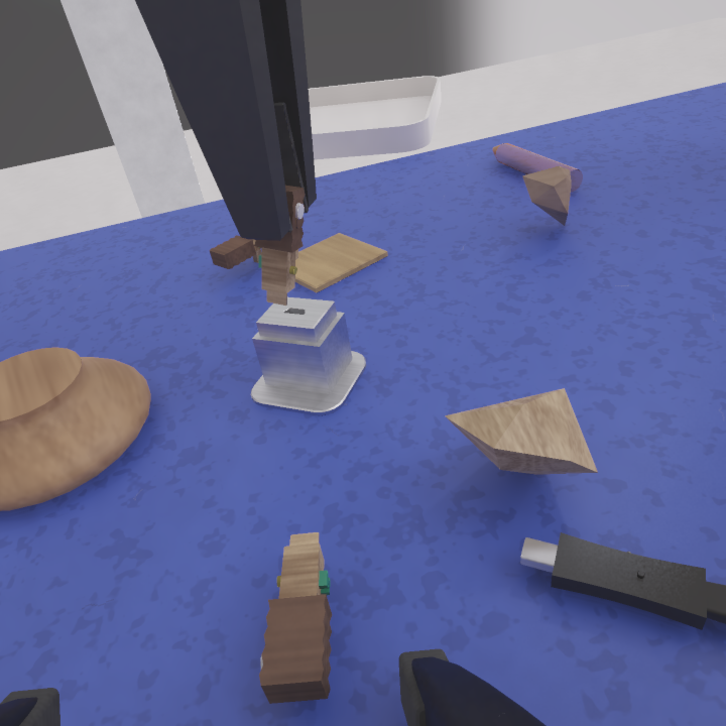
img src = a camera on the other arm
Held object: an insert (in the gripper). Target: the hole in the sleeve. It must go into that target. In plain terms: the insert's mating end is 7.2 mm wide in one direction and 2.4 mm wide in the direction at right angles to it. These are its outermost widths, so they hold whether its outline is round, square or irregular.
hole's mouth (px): [295, 310]
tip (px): [278, 302]
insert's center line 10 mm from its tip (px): [278, 273]
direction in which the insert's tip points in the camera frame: [-0.08, 0.89, 0.45]
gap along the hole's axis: 8.2 mm
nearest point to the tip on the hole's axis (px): [290, 290]
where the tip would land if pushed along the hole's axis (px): [283, 323]
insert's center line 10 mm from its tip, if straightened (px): [271, 275]

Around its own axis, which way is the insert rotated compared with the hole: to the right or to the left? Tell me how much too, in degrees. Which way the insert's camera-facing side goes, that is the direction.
right, 4°

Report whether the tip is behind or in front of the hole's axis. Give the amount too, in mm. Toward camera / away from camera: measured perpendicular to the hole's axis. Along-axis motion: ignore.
in front, 6.5 mm

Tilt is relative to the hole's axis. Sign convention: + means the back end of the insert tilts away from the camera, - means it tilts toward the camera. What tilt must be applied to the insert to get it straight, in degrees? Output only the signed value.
-6

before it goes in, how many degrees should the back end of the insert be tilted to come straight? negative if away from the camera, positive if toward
+6°

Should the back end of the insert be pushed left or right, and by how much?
Left, 14°
